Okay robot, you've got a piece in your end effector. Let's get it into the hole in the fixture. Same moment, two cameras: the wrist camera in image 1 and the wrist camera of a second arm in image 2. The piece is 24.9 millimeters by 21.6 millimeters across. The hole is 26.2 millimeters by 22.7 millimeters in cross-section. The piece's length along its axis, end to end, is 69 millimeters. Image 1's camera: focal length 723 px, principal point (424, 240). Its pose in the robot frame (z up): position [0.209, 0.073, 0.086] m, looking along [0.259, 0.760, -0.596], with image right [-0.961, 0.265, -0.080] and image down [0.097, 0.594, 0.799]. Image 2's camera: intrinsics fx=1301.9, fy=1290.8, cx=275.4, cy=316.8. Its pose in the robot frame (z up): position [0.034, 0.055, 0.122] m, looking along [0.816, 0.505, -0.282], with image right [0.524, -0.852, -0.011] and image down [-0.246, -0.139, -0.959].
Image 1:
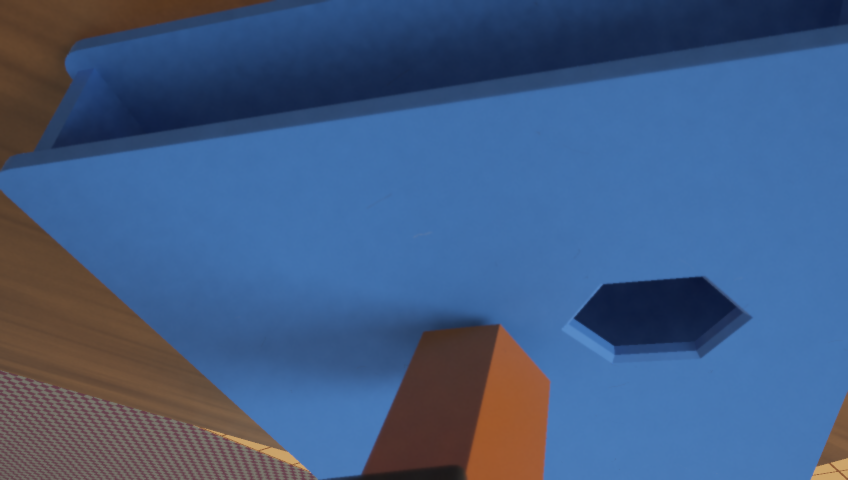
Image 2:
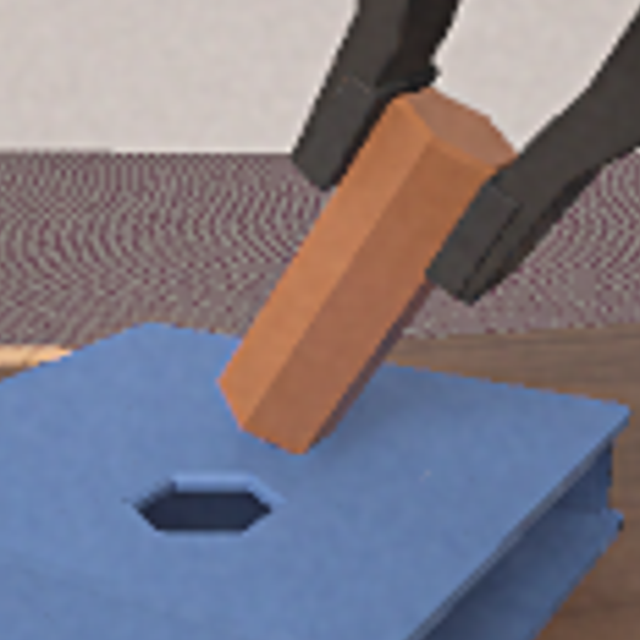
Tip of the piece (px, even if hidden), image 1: (474, 383)
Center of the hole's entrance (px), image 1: (653, 323)
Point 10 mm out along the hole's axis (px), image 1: (661, 383)
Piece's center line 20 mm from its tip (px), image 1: (455, 458)
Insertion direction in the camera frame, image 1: [0.08, -0.80, 0.60]
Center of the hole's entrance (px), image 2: (205, 501)
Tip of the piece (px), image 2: (272, 411)
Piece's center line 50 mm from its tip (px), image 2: (403, 215)
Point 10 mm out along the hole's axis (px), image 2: (204, 448)
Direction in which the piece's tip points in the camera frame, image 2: [-0.45, 0.72, 0.52]
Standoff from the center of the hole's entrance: 7 mm
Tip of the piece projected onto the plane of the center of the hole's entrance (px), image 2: (273, 442)
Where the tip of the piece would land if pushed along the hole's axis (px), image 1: (476, 347)
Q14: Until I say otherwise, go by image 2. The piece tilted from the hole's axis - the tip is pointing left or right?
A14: Left
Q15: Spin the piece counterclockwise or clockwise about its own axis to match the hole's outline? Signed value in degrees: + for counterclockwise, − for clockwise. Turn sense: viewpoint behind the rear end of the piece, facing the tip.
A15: -1
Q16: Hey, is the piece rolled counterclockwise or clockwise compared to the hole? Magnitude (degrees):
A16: Counterclockwise, 1 degree
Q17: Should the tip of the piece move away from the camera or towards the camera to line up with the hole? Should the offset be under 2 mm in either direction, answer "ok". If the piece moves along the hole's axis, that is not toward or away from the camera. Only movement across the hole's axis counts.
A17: Towards
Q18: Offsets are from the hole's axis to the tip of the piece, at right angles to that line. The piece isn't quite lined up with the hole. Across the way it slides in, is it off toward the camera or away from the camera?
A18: away
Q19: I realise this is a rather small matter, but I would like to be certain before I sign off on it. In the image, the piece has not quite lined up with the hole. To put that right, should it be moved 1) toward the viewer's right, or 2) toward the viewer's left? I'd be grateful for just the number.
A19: 2
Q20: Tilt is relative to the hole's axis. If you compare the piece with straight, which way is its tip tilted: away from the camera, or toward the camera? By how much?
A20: Away from the camera, 21 degrees
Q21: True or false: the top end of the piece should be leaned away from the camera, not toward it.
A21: True
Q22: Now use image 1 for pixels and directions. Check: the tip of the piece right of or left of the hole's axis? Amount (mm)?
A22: Left, 28 mm
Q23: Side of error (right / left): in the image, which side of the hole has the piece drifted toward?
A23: Left
